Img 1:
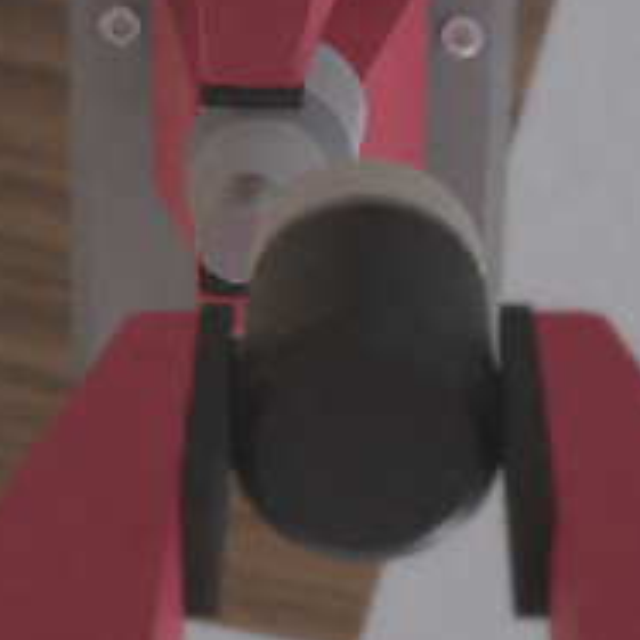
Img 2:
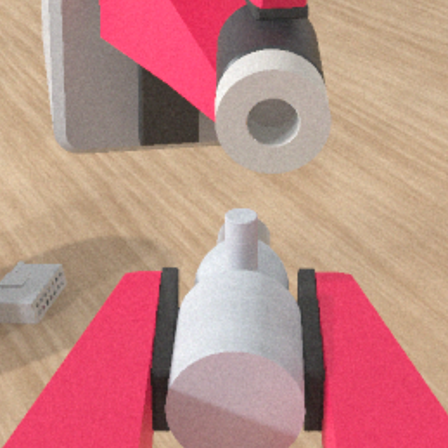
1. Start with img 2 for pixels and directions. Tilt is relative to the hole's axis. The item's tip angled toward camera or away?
away

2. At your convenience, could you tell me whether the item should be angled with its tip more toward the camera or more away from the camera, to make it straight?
Toward

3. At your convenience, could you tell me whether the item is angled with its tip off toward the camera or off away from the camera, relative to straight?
Away

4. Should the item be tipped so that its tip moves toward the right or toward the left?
Its tip should move toward the left.

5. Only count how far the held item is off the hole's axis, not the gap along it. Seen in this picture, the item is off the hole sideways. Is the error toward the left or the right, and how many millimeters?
Toward the left, 3.9 mm

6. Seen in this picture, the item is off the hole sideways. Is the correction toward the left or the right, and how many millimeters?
Toward the right, 3.9 mm

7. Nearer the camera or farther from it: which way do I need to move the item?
Nearer the camera.

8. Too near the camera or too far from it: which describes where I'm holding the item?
Too far from it.

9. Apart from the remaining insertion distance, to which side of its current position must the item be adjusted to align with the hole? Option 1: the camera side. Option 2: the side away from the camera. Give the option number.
1
